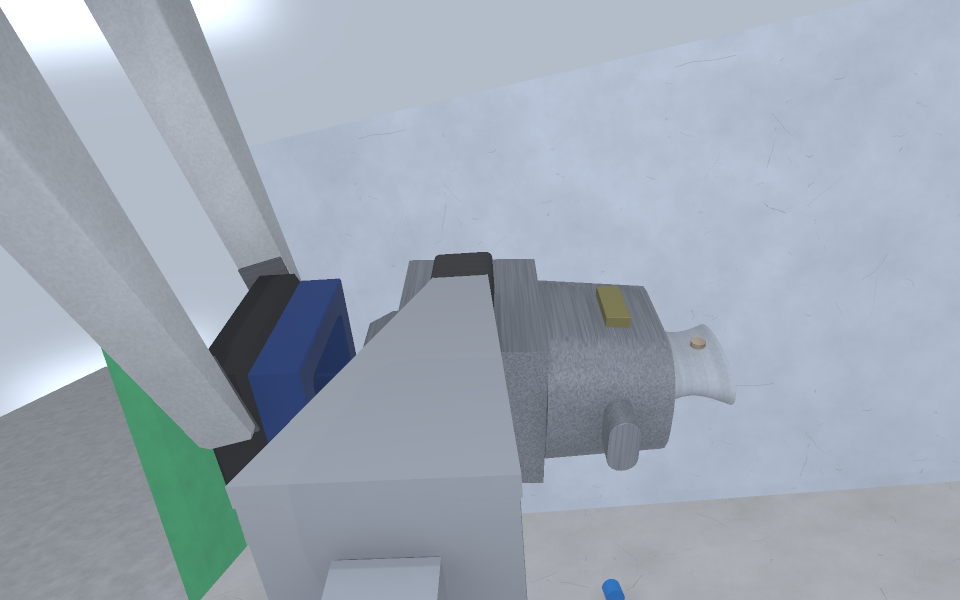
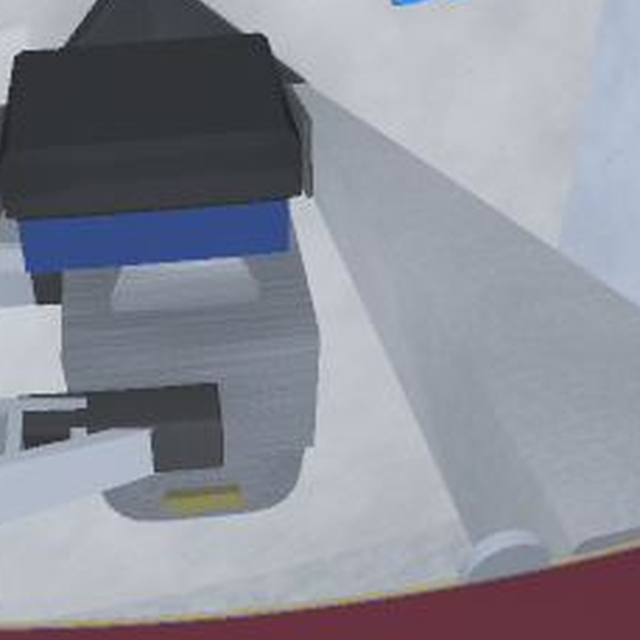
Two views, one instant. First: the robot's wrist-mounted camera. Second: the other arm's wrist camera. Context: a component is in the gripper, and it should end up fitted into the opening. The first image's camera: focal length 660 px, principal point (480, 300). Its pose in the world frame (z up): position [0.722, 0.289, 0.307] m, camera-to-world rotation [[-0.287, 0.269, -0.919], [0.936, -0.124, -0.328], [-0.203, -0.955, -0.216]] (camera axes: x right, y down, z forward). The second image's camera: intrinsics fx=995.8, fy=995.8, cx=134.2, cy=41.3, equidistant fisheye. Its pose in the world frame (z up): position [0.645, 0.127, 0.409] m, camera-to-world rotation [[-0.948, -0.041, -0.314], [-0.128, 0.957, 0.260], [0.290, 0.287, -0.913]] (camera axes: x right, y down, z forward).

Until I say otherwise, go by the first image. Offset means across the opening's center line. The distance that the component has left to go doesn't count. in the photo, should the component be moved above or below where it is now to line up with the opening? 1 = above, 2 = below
2

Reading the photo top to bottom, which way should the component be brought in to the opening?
Toward the bottom

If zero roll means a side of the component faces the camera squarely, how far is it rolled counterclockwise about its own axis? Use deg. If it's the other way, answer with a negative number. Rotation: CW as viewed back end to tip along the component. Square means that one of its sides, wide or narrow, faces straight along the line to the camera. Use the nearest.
34.7

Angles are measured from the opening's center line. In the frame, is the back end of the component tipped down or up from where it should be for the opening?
down

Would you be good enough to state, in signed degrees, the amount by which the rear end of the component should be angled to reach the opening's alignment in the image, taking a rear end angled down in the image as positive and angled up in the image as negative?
-2.4°

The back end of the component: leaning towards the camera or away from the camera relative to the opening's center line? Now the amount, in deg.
3.1° away

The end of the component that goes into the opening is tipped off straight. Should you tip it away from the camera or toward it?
away

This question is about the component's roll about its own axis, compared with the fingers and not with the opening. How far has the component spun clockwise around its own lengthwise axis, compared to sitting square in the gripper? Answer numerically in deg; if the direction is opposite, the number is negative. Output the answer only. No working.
0.0

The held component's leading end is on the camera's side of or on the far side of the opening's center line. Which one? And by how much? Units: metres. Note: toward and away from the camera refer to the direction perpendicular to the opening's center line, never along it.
0.004 m to the far side
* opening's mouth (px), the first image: (335, 376)
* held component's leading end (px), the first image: (366, 365)
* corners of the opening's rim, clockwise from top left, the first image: (340, 313), (353, 374), (329, 447), (313, 379)
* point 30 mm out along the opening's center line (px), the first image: (455, 370)
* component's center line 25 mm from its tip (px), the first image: (465, 364)
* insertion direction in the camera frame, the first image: [-1.00, 0.06, 0.06]
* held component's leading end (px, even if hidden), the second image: (179, 235)
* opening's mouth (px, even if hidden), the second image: (153, 205)
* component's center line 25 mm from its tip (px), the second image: (187, 329)
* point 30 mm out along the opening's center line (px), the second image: (162, 329)
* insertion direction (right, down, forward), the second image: [-0.07, -0.89, -0.45]
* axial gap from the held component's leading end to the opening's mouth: 0.007 m
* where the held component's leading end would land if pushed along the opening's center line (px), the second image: (177, 203)
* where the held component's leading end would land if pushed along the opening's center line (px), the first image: (339, 367)
